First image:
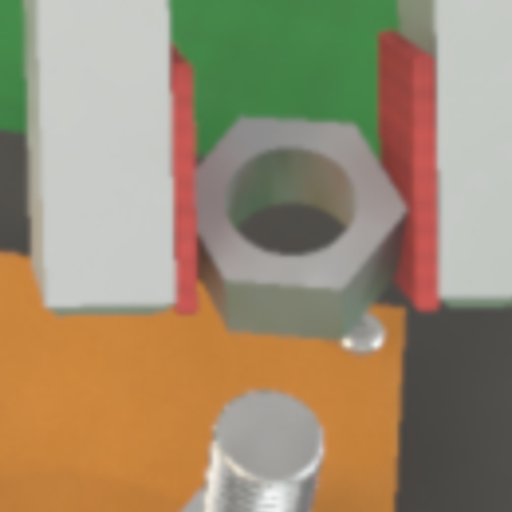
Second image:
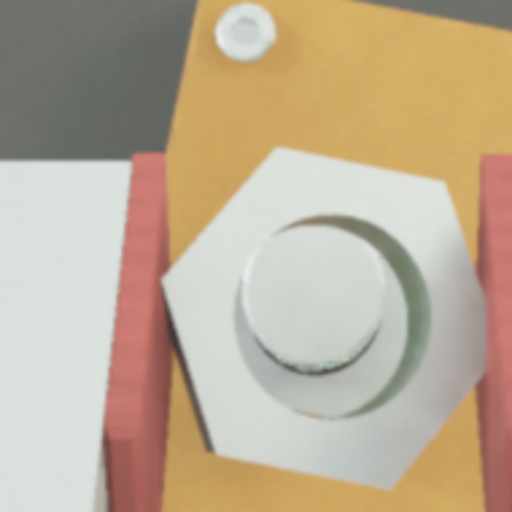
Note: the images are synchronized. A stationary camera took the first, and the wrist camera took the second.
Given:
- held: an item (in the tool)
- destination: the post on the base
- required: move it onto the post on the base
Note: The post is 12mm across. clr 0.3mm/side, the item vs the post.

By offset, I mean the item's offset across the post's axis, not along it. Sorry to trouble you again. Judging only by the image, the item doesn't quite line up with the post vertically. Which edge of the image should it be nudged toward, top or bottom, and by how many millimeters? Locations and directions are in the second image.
Top, 3.5 mm

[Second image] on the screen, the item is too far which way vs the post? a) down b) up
a

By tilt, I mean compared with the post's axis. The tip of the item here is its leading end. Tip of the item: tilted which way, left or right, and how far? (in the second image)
7° to the left

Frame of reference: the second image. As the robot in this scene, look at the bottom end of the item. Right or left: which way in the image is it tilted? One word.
left
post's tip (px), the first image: (269, 435)
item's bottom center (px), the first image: (292, 255)
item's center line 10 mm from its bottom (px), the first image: (290, 202)
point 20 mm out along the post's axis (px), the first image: (287, 340)
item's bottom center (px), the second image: (314, 321)
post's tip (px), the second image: (313, 289)
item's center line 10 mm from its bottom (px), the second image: (332, 315)
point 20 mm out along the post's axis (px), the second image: (312, 276)
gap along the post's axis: 30.8 mm
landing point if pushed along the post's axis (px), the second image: (316, 334)
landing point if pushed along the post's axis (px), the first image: (263, 406)
